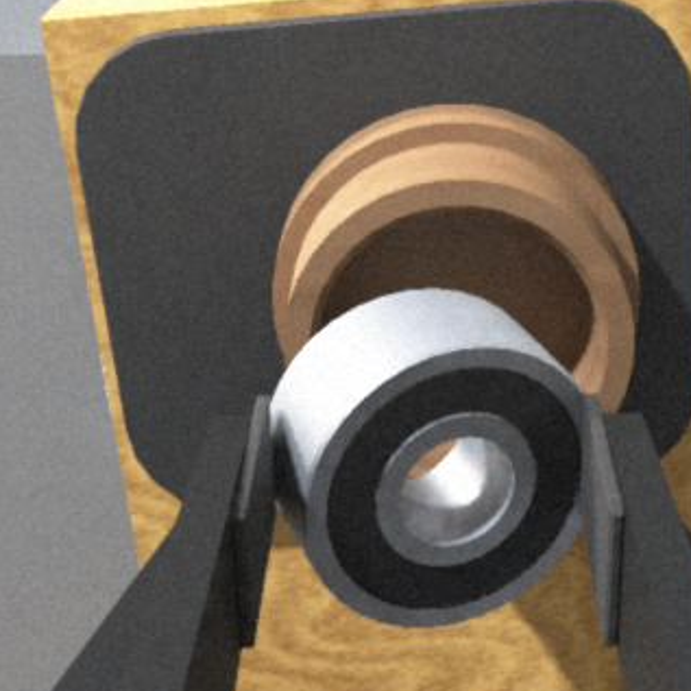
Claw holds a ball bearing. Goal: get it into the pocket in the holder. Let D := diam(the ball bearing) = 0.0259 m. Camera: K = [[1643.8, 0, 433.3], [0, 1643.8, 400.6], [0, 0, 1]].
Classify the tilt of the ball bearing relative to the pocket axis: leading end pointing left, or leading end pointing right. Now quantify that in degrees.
left, 21 degrees
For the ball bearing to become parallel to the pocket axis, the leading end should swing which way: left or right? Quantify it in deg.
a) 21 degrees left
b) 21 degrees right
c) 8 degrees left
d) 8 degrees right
b
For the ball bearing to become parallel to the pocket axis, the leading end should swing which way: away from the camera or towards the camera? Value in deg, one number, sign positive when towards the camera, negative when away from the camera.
-4
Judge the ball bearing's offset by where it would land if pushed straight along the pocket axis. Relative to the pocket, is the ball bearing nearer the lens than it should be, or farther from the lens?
Farther
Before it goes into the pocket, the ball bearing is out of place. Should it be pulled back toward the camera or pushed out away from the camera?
Pulled back
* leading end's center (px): (408, 429)
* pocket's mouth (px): (459, 348)
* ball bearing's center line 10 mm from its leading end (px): (452, 485)
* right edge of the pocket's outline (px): (599, 345)
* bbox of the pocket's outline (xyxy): [318, 214, 599, 474]
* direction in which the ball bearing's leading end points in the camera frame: [-0.36, -0.43, 0.82]
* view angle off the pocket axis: 23 degrees
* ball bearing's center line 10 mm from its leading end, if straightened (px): (408, 483)
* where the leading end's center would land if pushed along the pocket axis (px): (409, 356)
